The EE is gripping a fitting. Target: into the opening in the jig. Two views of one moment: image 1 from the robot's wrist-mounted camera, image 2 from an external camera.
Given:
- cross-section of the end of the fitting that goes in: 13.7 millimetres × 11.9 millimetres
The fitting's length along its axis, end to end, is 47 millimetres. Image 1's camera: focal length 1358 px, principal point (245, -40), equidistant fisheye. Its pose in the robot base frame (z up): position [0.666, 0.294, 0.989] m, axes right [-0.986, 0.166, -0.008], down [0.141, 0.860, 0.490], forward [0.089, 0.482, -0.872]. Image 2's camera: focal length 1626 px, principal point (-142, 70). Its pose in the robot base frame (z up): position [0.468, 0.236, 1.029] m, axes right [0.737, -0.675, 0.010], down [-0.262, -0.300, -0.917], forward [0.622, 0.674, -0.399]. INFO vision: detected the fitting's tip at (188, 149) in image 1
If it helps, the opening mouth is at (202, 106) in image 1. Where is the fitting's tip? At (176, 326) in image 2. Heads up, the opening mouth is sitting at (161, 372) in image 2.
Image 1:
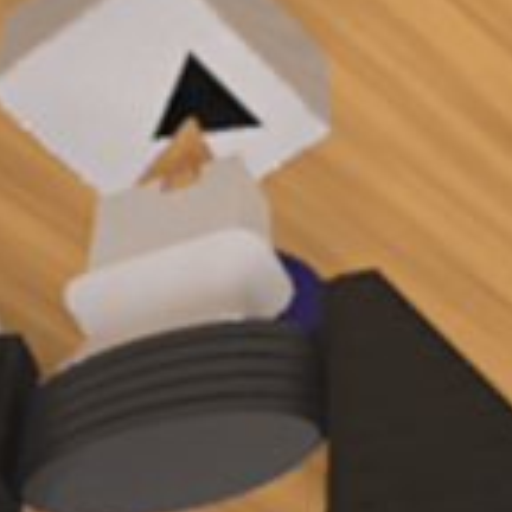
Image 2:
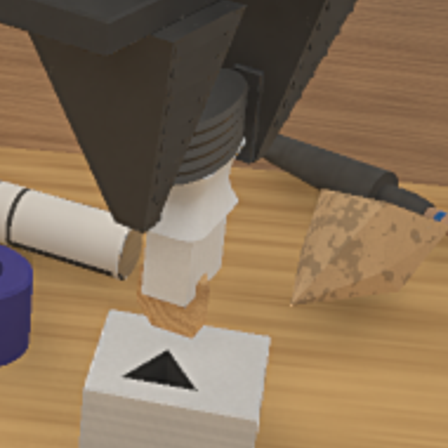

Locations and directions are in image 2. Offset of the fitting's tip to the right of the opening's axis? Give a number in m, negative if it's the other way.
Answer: 0.002
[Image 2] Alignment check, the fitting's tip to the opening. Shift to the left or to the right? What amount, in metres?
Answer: left, 0.002 m
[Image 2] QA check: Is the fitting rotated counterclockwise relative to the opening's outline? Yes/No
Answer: No
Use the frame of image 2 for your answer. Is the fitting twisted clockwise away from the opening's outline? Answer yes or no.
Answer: Yes
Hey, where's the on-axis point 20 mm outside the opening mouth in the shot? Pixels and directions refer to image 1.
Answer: (195, 211)
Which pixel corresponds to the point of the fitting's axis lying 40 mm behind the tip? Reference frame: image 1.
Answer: (170, 410)
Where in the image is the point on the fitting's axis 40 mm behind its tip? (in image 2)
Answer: (196, 133)
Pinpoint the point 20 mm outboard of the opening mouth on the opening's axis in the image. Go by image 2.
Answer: (171, 280)
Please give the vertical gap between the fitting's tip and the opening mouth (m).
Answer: 0.011 m
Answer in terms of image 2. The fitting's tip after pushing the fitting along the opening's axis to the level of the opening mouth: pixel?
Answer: (171, 373)
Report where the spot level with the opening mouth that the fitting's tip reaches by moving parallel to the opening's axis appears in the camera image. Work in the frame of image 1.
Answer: (191, 96)
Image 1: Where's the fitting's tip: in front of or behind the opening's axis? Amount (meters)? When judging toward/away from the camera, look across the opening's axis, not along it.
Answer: in front, 0.001 m
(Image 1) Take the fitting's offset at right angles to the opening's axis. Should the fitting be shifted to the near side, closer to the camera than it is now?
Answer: No
